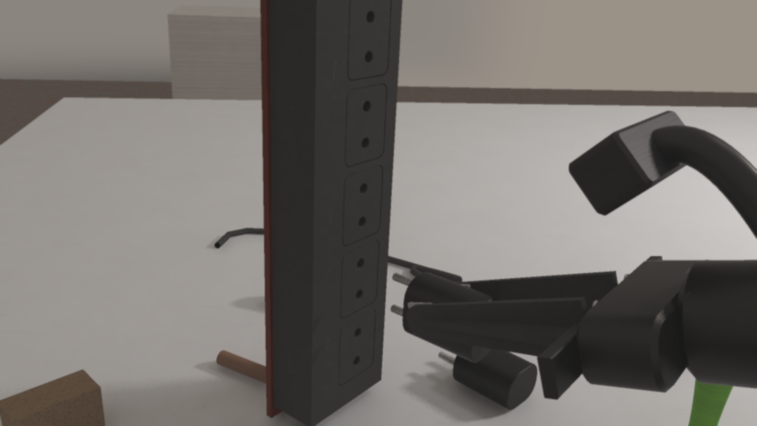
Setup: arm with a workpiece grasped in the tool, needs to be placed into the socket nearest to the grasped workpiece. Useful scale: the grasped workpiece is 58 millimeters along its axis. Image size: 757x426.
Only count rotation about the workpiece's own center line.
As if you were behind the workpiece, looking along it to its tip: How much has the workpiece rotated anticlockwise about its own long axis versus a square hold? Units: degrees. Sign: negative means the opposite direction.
0
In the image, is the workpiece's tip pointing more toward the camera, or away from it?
away
